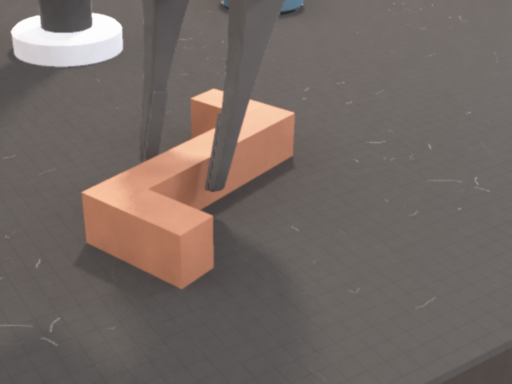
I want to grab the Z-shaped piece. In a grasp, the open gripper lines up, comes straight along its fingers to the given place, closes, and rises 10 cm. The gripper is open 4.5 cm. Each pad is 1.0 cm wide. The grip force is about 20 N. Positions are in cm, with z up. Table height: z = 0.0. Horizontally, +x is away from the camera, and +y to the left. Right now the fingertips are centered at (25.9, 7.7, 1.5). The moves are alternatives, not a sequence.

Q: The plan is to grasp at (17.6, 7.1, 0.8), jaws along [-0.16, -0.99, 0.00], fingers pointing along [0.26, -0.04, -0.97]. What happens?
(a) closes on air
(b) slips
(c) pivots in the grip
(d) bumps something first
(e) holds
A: b

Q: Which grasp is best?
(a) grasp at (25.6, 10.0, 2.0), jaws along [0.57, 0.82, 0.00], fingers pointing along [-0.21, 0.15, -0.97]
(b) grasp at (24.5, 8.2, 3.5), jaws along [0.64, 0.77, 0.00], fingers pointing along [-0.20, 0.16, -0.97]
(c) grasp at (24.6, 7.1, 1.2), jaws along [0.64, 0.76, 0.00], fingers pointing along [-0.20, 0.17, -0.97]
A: (c)

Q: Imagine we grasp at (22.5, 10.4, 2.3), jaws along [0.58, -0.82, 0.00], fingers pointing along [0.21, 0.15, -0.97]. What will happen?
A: A finger hits the Z-shaped piece on the way in.

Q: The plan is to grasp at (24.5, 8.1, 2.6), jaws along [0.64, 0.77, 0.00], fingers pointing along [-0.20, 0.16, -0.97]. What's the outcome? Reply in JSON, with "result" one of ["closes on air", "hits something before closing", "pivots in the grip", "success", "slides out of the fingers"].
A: {"result": "success"}
